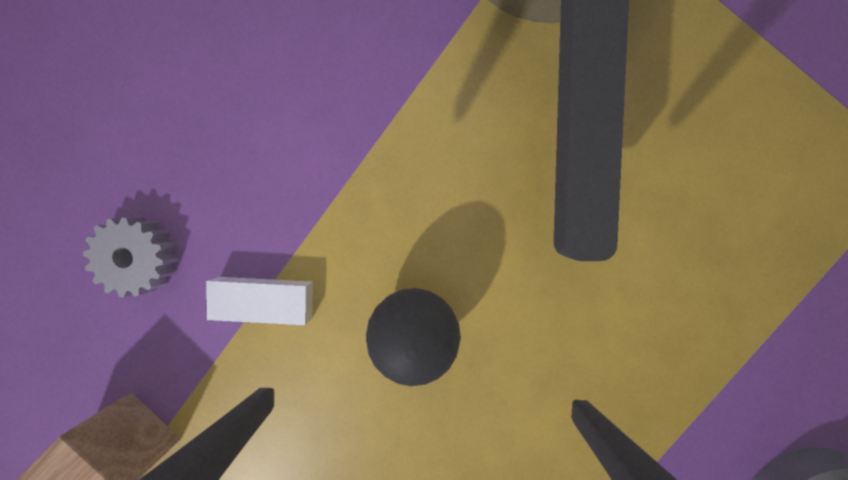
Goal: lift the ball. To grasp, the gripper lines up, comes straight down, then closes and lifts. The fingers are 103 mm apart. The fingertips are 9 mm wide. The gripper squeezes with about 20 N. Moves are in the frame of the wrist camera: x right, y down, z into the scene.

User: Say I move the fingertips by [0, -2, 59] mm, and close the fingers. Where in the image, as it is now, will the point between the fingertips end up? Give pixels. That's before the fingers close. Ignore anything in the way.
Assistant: [423, 345]

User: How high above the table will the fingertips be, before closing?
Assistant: 31 mm

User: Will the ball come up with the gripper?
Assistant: Yes.

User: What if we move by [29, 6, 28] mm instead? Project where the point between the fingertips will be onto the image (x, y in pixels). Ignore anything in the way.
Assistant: [491, 386]

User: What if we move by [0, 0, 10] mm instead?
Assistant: [422, 391]

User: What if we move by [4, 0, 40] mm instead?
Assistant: [432, 362]

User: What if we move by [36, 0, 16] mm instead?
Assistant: [513, 384]

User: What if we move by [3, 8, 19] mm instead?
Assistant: [429, 400]

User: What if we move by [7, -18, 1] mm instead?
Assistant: [443, 351]

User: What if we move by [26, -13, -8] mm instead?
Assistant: [503, 373]
